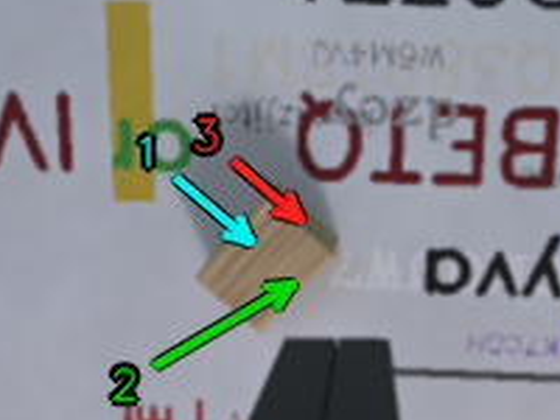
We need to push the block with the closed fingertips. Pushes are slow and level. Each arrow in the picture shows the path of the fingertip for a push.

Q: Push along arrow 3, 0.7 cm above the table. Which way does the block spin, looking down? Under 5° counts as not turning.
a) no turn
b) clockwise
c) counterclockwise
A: b
